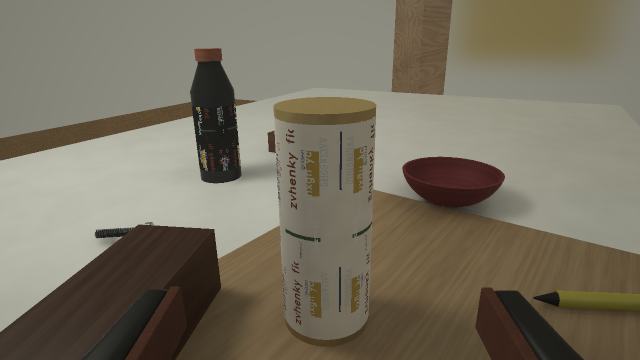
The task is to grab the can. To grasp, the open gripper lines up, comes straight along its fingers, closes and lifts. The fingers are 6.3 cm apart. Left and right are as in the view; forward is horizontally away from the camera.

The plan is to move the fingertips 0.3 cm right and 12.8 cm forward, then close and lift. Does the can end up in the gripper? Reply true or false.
true

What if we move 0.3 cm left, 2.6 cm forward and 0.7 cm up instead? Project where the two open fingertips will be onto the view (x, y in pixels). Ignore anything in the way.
(200, 222) and (433, 222)

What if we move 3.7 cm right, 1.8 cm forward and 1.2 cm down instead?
(349, 297) and (585, 298)
